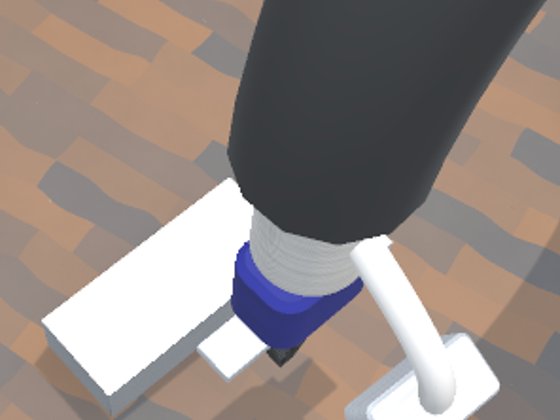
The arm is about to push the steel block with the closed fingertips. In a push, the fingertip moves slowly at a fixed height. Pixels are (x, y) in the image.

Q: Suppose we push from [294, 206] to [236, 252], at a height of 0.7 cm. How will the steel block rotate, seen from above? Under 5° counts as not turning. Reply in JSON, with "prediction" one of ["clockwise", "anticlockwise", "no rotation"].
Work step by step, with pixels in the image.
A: In the image, it goes mostly left.
The center of mass is at [172, 294]. Projected to the push's height, it's at [172, 302].
The push's line passes through the center of mass.
Pushing left, through the center of mass, slides it with almost no turn.
Answer: {"prediction": "no rotation"}
